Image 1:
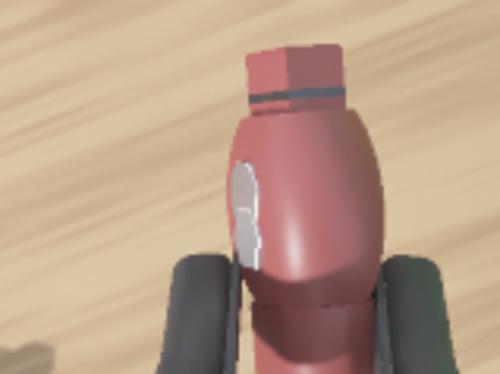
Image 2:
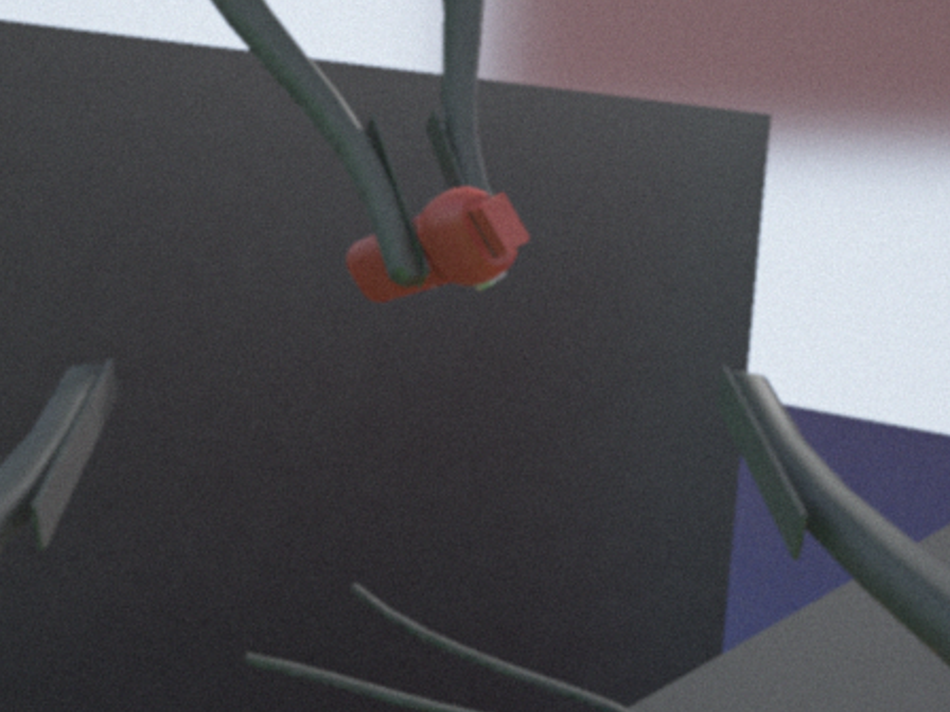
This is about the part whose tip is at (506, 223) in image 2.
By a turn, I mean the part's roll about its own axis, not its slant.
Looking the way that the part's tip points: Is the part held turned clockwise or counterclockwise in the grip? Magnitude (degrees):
clockwise, 24°
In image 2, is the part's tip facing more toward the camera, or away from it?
toward
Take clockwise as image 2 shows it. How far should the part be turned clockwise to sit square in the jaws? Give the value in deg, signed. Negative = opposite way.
24
